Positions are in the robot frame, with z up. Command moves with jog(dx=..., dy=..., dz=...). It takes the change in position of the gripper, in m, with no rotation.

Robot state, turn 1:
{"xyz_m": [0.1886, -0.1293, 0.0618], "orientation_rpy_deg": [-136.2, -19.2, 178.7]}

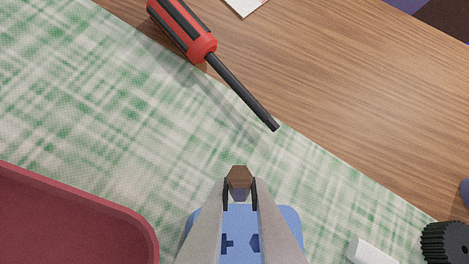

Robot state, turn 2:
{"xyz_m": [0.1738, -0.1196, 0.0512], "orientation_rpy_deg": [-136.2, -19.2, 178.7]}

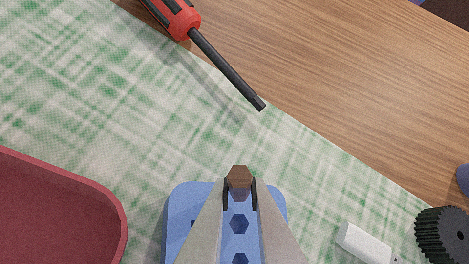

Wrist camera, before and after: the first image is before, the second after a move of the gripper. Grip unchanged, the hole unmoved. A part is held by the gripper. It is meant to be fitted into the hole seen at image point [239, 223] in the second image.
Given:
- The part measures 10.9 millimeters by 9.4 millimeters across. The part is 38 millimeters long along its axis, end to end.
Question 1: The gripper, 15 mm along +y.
jog(dx=0.0000, dy=0.0150, dz=0.0000)
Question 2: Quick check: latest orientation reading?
[-136.2, -19.2, 178.7]
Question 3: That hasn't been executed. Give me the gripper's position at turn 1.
[0.1886, -0.1293, 0.0618]
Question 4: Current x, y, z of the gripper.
[0.1738, -0.1196, 0.0512]
